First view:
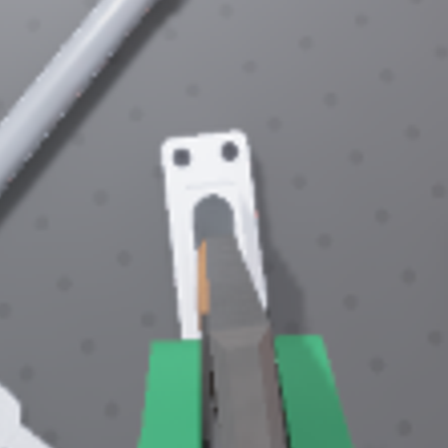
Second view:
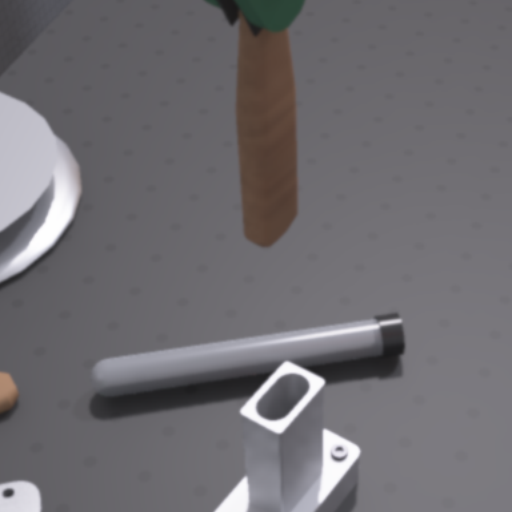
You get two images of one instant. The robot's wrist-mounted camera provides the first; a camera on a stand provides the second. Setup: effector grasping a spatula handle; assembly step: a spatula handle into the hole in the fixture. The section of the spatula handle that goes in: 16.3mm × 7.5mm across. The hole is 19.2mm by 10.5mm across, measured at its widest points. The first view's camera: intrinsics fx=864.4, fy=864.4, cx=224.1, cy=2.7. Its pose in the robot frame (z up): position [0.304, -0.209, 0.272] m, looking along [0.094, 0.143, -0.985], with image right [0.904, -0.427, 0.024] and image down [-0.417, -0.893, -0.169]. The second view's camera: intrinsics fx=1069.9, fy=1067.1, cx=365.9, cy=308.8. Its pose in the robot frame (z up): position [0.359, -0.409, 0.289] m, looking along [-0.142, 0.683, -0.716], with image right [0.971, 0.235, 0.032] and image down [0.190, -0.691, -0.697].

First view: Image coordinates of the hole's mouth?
[215, 234]
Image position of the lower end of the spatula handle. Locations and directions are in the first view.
[222, 282]
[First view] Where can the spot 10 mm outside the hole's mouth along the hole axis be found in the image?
[215, 239]
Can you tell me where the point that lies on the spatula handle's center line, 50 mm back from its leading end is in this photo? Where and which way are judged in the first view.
[231, 349]
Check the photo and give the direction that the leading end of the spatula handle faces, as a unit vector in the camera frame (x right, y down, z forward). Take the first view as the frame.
[-0.02, 0.17, 0.99]
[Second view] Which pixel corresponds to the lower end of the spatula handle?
[271, 234]
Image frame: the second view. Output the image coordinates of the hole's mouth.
[283, 396]
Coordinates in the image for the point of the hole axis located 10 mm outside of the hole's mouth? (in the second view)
[282, 373]
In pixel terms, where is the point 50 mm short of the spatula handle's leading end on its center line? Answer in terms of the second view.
[264, 50]
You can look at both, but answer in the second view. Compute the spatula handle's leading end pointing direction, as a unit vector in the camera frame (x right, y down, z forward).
[-0.03, 0.70, 0.72]
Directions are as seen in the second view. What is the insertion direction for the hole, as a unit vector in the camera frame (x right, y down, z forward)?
[-0.03, 0.70, 0.72]
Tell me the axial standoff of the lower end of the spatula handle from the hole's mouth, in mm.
62 mm
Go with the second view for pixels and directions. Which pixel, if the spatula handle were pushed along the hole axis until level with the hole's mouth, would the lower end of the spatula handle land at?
[278, 401]
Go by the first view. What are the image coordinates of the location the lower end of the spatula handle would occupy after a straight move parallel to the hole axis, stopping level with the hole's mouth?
[216, 244]
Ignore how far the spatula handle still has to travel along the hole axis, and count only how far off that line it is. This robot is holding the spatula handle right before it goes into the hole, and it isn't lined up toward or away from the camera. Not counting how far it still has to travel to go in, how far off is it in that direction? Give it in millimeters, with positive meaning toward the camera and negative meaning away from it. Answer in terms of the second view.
+2 mm
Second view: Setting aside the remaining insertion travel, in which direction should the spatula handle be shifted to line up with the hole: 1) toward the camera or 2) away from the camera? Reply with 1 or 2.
2
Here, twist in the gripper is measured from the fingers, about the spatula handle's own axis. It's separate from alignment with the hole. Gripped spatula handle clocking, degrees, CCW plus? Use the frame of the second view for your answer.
+5°
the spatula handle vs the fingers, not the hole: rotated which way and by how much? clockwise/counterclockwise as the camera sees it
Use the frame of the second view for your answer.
counterclockwise, 5°
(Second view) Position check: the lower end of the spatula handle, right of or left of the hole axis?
left
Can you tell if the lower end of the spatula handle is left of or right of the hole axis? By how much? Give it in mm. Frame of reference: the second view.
left, 1 mm
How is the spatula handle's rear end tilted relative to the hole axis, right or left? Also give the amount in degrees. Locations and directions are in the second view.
0°
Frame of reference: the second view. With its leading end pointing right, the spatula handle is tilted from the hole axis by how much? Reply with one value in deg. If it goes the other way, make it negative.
0
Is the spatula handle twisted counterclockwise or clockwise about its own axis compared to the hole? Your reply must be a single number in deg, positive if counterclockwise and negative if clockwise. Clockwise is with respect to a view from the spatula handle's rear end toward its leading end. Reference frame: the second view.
0
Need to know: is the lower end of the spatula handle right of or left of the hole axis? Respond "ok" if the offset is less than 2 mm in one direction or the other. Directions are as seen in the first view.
ok
